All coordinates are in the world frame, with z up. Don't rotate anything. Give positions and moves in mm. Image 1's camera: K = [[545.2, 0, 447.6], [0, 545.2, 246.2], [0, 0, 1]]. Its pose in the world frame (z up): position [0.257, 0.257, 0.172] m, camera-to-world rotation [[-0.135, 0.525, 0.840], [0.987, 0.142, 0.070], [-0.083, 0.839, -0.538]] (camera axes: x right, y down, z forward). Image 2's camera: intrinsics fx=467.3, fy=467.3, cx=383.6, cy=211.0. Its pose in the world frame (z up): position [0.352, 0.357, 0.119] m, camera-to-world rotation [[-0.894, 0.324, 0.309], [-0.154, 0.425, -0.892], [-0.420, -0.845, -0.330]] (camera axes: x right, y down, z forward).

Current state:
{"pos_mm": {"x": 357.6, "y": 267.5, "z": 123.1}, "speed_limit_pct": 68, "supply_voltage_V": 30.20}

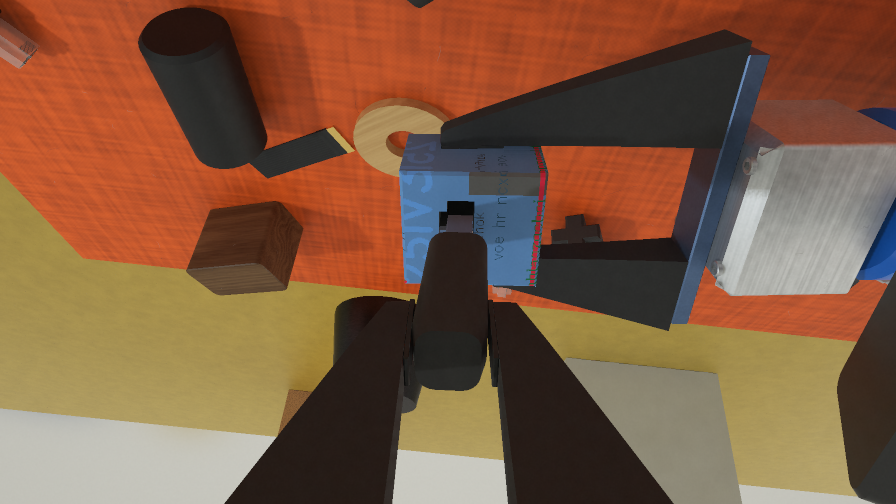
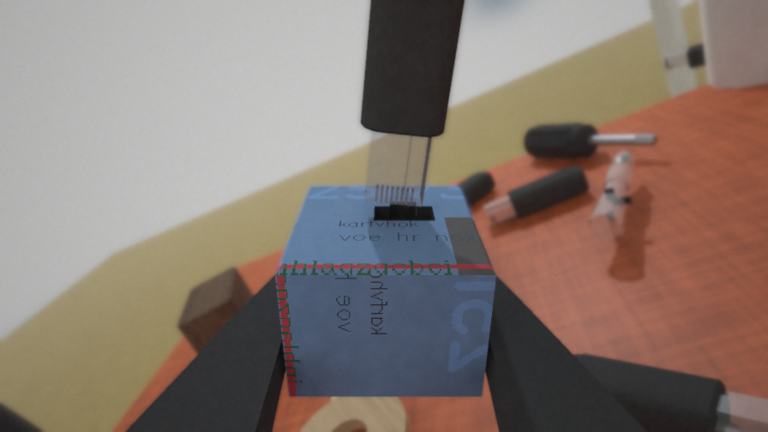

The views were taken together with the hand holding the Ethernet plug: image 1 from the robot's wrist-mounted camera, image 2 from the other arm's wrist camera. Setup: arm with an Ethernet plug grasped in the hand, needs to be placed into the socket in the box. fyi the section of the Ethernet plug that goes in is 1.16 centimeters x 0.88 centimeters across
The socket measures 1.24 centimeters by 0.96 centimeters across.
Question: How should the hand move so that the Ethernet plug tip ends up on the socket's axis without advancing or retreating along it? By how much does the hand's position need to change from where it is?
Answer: {"x": -2.1, "y": -0.4, "z": -1.0}
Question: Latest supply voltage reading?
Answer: 30.20 V
